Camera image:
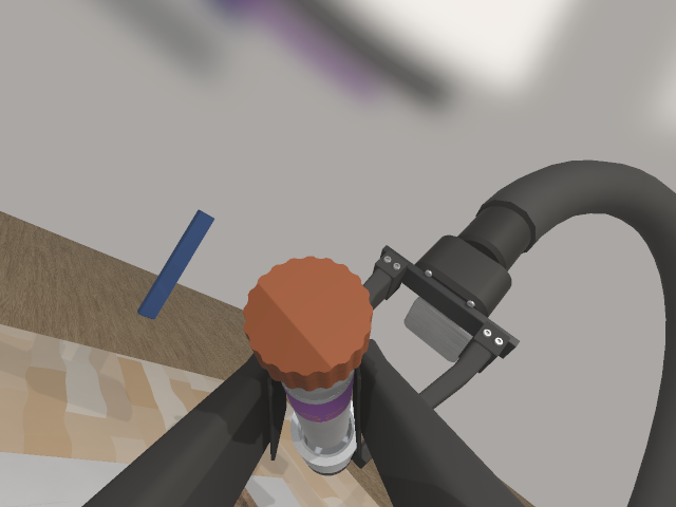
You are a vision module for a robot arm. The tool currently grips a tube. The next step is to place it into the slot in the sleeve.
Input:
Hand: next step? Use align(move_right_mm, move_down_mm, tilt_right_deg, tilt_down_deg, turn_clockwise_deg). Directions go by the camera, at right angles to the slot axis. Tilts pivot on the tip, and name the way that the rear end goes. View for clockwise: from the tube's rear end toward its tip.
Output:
align(0.1, -0.1, 1, 1, 0)
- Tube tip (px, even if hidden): (325, 422)
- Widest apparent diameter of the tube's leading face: 45 px
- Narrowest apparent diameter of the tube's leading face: 41 px
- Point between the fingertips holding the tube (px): (319, 373)
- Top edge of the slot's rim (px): (326, 399)
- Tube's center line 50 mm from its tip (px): (321, 397)
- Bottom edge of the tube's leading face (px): (325, 445)
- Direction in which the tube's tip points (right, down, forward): [0.00, 0.56, 0.83]
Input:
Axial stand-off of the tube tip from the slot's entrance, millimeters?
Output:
Unclear when looking along the axis: roughly 1 to 23 mm. A look from the side would help.
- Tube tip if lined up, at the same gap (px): (325, 422)
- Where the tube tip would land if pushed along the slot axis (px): (325, 425)
